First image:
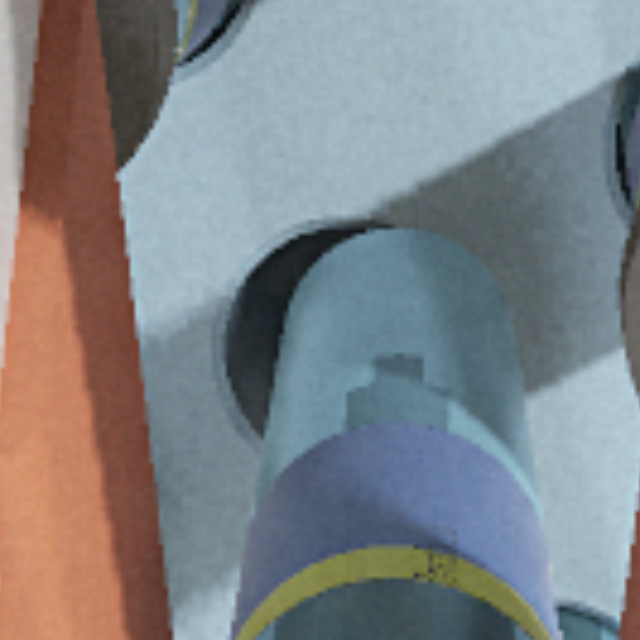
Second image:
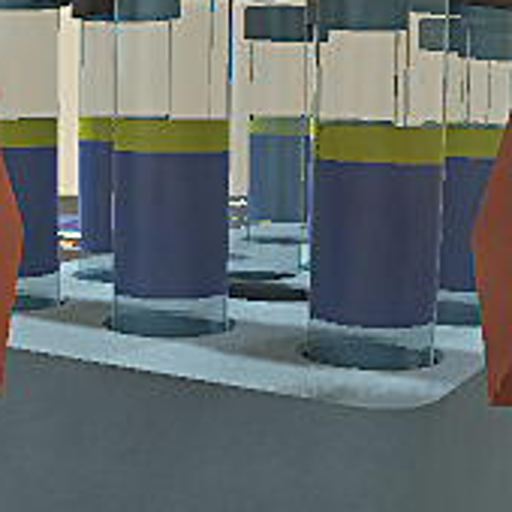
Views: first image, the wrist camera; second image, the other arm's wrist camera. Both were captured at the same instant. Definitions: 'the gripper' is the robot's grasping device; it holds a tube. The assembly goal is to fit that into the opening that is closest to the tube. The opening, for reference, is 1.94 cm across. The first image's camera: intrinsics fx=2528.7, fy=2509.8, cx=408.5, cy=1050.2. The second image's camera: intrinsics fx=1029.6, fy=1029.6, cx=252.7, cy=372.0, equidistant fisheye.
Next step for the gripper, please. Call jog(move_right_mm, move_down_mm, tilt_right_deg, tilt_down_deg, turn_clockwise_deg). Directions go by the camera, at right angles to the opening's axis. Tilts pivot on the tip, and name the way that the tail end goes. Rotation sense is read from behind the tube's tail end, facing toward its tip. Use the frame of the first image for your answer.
jog(-4.3, 1.6, -3, -2, 0)
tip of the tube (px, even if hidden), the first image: (399, 343)
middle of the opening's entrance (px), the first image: (346, 355)
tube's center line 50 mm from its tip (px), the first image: (396, 556)
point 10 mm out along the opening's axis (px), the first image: (336, 386)
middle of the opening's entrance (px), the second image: (272, 291)
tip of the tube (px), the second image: (253, 275)
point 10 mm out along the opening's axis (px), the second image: (274, 237)
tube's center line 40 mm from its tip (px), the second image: (257, 60)
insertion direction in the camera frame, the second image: [-0.02, 0.97, 0.25]
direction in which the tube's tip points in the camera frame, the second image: [-0.02, 0.98, 0.20]
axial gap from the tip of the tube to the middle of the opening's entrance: 2.5 mm
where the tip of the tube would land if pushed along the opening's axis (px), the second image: (253, 288)
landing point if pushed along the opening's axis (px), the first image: (400, 336)
